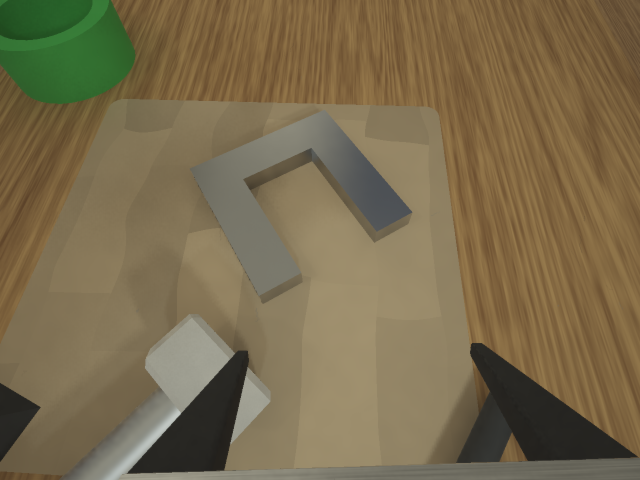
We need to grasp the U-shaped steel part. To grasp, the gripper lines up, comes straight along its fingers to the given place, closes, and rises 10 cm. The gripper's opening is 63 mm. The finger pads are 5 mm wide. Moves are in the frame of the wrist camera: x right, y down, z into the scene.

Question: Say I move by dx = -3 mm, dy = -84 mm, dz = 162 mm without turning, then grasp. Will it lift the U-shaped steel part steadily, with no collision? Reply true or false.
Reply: false

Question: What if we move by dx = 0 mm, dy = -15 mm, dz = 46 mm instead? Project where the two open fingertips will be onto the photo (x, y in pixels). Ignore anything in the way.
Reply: (269, 283) and (425, 278)

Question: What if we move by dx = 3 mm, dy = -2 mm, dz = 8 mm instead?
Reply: (262, 342) and (468, 335)
